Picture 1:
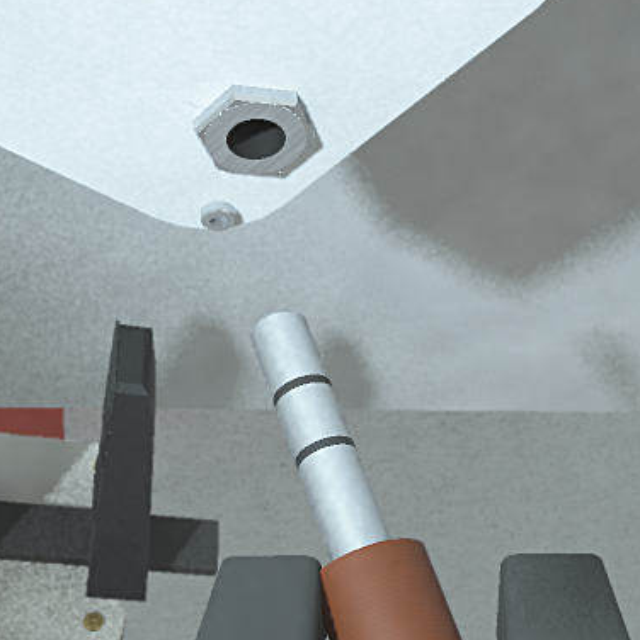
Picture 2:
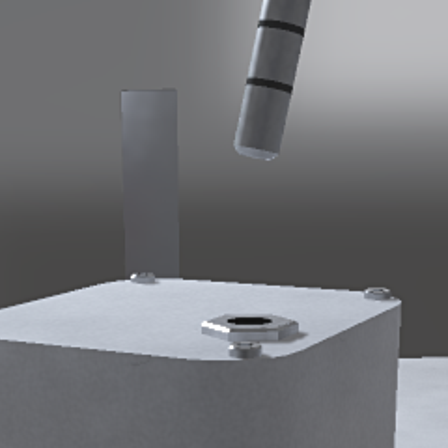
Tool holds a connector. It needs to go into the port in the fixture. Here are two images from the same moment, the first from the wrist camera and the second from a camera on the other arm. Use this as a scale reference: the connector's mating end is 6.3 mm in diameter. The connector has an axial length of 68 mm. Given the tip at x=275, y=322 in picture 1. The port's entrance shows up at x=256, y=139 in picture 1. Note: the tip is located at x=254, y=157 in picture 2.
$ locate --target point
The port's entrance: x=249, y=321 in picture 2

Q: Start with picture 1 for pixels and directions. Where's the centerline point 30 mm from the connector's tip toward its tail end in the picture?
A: x=368, y=568

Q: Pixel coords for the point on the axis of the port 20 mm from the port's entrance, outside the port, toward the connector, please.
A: x=271, y=290

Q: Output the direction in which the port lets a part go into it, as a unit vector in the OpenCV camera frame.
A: [-0.12, -0.94, 0.33]

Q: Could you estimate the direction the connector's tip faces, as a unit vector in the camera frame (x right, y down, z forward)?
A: [-0.33, -0.88, 0.33]

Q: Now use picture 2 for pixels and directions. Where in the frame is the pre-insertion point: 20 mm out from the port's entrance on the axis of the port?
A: x=250, y=179

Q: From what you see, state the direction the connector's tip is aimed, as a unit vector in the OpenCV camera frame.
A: [-0.19, 0.96, 0.21]

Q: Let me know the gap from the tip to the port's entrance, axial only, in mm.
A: 23.1 mm

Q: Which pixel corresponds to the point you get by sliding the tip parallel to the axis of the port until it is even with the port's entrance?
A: x=253, y=323

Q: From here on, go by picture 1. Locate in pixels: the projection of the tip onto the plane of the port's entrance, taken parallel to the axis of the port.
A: x=257, y=148

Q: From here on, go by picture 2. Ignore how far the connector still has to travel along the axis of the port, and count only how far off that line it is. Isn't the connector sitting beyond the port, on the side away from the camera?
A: No

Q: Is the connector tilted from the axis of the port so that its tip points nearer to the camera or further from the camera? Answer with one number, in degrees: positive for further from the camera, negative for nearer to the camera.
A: -5

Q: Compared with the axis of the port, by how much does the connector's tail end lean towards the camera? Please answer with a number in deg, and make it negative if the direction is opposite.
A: -5

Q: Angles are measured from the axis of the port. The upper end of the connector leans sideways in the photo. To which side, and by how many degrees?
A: Right, 12°

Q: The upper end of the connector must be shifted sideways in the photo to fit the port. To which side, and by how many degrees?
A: Left, 12°

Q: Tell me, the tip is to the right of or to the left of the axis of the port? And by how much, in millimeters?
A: Right, 0.6 mm

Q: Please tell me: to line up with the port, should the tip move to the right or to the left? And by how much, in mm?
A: Left, 0.6 mm
